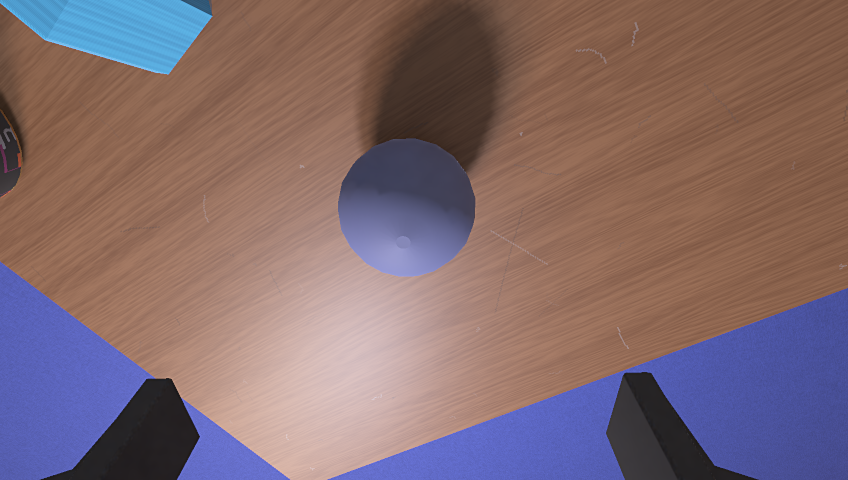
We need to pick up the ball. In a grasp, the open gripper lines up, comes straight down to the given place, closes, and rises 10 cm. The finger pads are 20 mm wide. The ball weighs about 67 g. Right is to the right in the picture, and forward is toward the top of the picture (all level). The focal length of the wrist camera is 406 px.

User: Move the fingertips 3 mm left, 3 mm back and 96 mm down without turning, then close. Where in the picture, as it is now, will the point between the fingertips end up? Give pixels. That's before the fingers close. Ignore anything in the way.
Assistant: [406, 233]

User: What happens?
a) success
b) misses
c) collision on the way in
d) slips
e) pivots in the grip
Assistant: a
